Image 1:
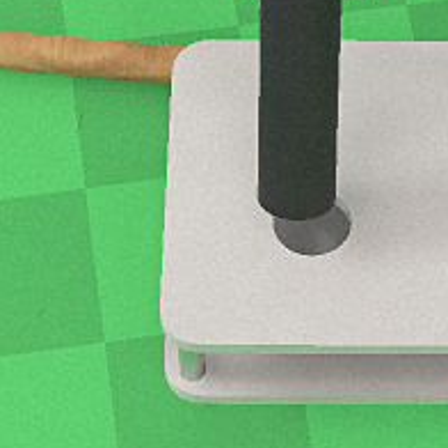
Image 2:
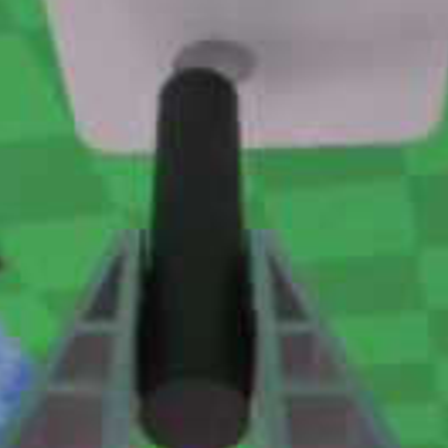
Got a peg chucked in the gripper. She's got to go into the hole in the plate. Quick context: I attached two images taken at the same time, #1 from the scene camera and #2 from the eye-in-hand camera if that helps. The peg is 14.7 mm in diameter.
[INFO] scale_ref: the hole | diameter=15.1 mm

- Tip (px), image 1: (296, 197)
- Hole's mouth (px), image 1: (312, 222)
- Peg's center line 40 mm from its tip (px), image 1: (300, 14)
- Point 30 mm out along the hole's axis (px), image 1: (312, 130)
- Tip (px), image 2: (198, 102)
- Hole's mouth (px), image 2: (214, 65)
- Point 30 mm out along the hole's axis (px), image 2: (215, 203)
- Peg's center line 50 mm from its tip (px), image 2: (196, 279)
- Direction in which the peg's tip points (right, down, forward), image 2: [0.01, -0.62, 0.78]
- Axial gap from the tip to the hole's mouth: 8.4 mm
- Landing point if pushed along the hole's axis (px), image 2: (198, 66)
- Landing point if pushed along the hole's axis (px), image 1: (296, 222)
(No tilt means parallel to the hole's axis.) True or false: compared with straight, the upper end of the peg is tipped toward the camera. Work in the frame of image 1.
False
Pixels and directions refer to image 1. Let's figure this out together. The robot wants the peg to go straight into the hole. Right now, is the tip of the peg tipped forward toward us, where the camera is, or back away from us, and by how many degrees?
Forward toward us, 21 degrees.
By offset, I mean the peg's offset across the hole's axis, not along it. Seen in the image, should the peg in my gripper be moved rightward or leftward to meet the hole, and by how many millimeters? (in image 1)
Rightward, 3.0 mm
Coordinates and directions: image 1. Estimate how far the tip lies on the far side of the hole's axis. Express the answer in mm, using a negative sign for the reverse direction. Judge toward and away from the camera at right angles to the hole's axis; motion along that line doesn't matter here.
0.0
